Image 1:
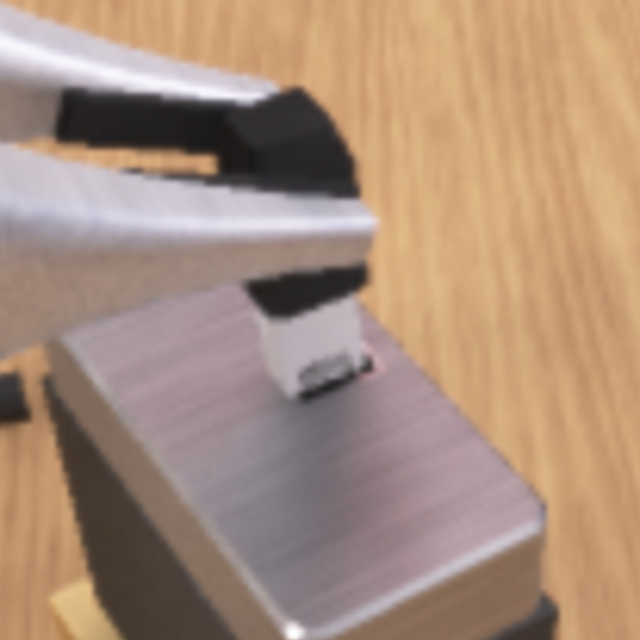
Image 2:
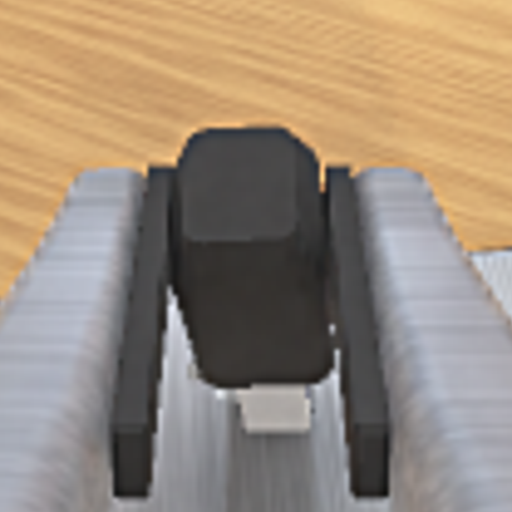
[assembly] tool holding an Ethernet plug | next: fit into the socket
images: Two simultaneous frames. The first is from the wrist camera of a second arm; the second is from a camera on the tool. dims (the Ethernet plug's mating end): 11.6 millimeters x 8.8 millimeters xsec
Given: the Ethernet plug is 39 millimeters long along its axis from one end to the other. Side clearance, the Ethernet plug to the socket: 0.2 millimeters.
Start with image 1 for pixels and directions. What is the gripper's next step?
Swing the Ethernet plug's tail end 3° right and 3° toward the camera, pivoting on its tip. Twist it 5° counterclockwise, as seen from its tail end. Shift the Ethernet plug 2 mm right and 1 mm away from the camera. Then push it straight in.
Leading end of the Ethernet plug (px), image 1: (316, 369)
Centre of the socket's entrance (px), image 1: (329, 370)
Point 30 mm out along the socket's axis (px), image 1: (318, 192)
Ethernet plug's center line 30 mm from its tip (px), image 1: (288, 183)
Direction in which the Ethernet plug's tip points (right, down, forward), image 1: [0.07, 0.61, 0.79]
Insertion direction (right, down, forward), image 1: [0.01, 0.58, 0.82]
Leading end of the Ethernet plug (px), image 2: (278, 375)
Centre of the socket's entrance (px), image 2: (273, 362)
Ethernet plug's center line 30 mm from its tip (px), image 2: (250, 237)
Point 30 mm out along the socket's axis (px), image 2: (267, 213)
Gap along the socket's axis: 2 mm
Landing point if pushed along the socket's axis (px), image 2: (278, 382)
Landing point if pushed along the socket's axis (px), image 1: (317, 377)
